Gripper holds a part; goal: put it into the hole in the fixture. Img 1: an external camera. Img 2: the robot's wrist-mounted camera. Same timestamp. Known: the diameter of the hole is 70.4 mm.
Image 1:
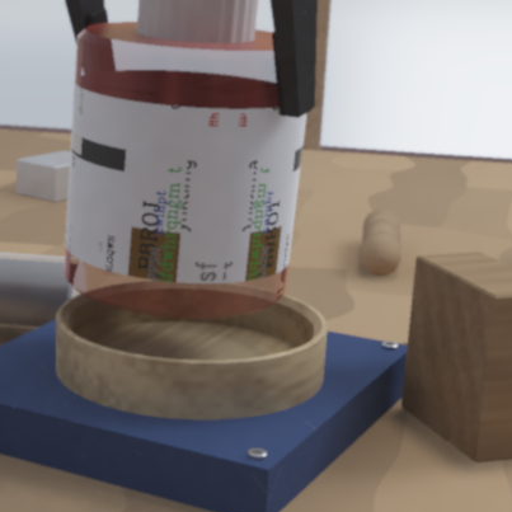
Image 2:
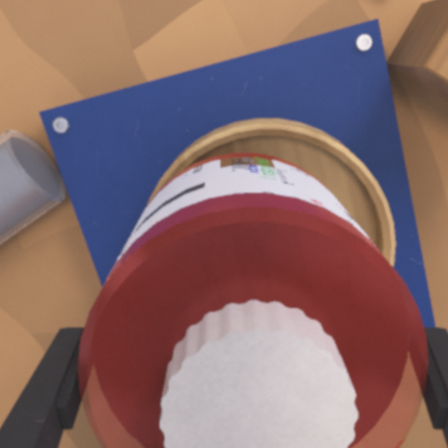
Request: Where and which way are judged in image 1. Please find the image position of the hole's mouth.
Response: (190, 316)
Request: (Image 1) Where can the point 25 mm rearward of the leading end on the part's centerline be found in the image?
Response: (180, 200)
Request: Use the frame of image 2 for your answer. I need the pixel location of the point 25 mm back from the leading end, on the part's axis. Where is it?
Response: (246, 292)
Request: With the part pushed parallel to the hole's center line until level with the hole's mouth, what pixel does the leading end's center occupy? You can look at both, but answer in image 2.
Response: (244, 253)
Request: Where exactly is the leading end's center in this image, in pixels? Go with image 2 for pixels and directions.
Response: (243, 262)
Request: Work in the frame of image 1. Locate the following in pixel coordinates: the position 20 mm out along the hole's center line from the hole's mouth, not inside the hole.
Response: (193, 249)
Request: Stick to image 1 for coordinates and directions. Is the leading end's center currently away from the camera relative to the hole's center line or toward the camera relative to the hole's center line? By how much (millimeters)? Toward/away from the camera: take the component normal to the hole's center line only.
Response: 5 mm away
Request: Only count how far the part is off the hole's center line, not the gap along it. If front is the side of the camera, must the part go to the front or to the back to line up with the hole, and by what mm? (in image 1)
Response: To the front, 5 mm.
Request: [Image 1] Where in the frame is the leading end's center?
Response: (173, 285)
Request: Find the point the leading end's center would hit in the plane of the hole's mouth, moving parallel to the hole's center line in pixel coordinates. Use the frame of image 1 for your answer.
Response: (172, 311)
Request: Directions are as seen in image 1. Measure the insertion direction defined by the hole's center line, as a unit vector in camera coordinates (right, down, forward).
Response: [-0.01, 0.95, 0.33]
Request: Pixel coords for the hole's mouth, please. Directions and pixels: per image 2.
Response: (267, 253)
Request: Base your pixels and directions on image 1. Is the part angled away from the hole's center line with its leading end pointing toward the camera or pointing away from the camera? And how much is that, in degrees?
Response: 1 degree away
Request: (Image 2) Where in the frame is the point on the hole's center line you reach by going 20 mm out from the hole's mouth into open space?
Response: (269, 276)
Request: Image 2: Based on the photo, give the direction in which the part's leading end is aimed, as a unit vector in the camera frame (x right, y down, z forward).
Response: [-0.04, -0.29, 0.96]
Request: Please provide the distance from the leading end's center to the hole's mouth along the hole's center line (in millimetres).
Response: 8
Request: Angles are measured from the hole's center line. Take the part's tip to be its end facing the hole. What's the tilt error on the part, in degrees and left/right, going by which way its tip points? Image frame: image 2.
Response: 3° left
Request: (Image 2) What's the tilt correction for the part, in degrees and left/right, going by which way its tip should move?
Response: 3° right
